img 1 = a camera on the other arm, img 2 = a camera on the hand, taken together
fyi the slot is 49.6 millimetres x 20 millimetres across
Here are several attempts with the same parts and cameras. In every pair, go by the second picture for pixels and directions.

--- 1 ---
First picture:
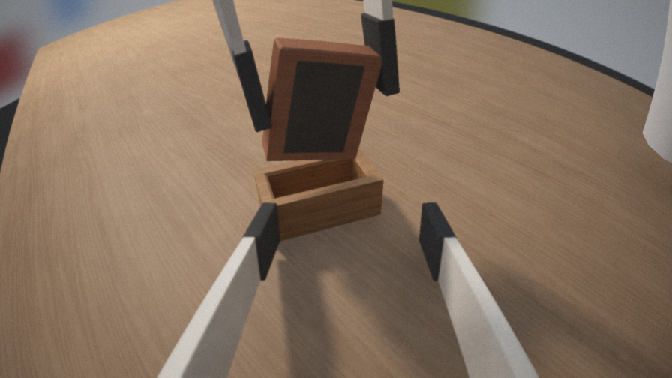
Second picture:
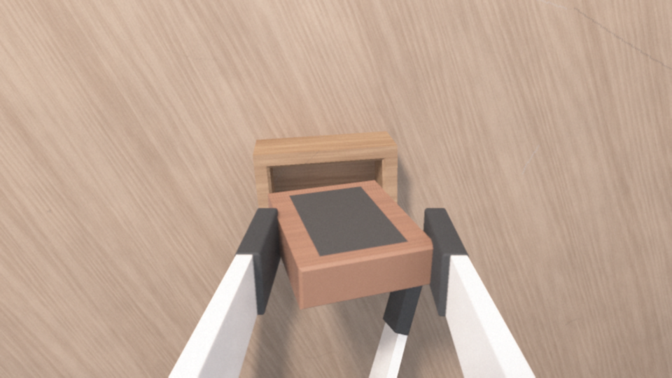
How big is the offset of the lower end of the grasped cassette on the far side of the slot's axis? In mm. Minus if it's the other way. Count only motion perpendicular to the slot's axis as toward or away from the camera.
1
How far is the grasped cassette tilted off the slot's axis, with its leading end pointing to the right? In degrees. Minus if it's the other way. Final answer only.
-11
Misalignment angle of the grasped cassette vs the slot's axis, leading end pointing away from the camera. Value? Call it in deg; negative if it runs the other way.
-5
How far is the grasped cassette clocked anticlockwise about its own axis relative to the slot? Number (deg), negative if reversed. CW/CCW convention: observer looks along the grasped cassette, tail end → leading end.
-2
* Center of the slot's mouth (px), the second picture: [327, 186]
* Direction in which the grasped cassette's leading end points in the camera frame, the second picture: [-0.30, -0.40, 0.87]

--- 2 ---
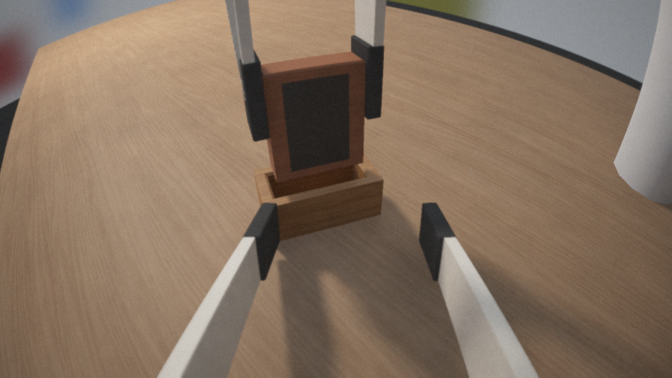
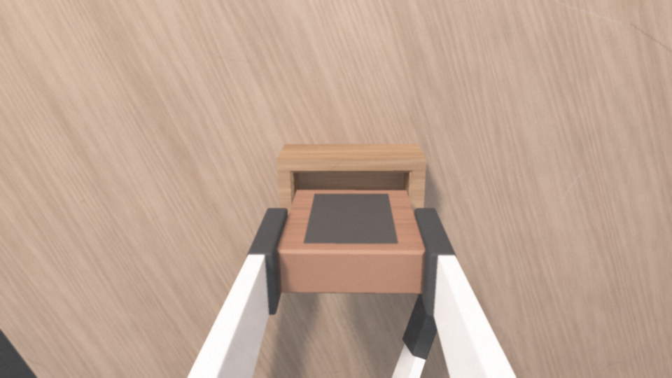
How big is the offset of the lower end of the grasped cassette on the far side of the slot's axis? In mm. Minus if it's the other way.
2
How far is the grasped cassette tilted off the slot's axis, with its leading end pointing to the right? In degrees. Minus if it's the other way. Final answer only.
0
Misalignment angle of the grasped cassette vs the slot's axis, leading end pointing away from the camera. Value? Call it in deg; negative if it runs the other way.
0
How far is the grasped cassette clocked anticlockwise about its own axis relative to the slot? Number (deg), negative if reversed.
0
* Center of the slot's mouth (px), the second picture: [351, 195]
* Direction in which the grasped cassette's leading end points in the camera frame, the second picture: [0.03, -0.34, 0.94]

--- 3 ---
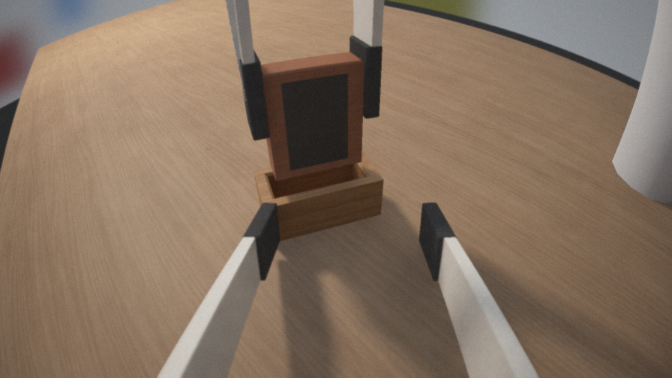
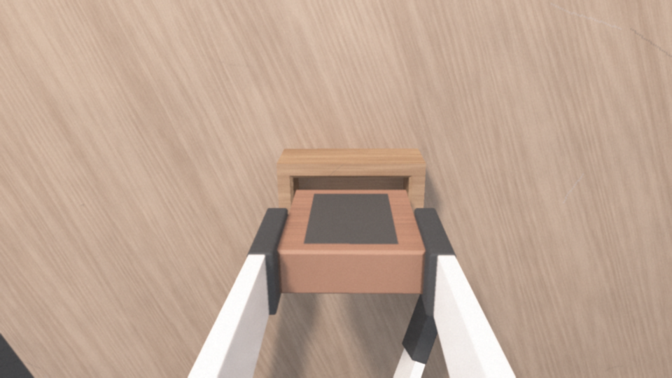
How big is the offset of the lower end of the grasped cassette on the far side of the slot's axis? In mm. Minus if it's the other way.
0
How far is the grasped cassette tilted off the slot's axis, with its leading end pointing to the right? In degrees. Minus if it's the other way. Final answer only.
0
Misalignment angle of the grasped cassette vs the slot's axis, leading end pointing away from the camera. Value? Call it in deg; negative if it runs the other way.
0
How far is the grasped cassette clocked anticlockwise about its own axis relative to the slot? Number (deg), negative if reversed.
0
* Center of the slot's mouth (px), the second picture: [350, 200]
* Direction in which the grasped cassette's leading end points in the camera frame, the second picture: [0.03, -0.34, 0.94]

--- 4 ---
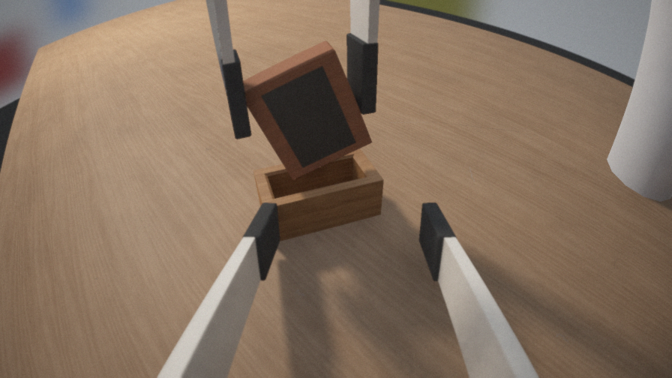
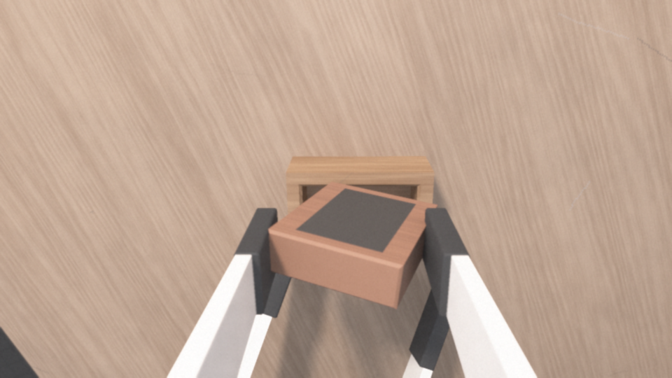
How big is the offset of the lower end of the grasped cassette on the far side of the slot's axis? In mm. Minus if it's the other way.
-3
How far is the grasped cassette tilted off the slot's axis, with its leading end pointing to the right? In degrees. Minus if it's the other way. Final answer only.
20
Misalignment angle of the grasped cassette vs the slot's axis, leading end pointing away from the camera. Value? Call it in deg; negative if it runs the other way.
4
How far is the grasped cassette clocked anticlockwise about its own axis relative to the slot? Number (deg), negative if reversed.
-6
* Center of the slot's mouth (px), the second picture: [359, 208]
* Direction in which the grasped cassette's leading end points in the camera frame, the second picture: [0.38, -0.30, 0.88]
